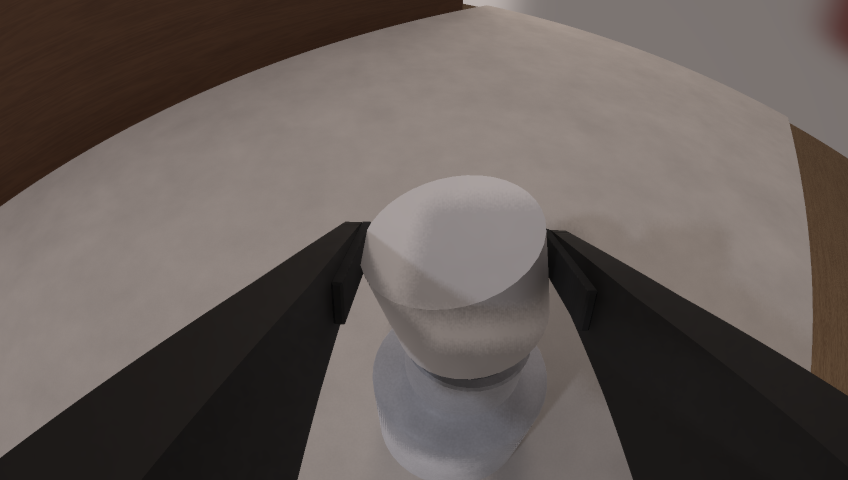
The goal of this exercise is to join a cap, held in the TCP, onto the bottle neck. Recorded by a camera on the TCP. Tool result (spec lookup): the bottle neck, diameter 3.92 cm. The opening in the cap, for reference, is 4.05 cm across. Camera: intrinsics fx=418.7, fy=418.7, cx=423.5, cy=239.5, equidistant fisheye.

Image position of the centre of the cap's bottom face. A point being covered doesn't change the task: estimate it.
x=471, y=310

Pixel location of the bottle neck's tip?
x=469, y=332

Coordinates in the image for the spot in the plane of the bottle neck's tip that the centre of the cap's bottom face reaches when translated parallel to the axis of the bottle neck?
x=468, y=328

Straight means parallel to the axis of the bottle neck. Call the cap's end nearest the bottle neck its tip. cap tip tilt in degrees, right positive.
15

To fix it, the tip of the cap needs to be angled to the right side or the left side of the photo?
It needs to be angled to the left side.

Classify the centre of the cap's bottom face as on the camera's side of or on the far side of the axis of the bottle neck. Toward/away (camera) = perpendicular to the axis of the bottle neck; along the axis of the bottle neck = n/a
far side

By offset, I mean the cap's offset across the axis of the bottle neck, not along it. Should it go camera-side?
Yes.

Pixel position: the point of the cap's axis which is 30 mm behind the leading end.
x=451, y=235

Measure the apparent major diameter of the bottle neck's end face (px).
123 px

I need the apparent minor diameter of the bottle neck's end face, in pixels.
101 px

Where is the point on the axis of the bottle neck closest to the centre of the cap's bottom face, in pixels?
x=472, y=314

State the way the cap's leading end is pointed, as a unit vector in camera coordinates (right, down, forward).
[0.24, 0.71, 0.66]

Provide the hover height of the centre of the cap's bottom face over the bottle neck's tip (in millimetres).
9 mm
